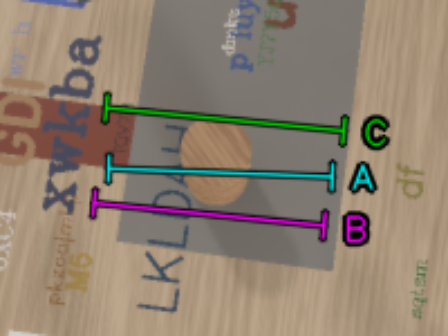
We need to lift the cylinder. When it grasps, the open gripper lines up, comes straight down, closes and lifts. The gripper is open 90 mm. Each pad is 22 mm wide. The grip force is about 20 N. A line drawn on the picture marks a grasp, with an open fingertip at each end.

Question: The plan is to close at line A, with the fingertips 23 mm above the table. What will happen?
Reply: It's held firmly, and lifts cleanly.
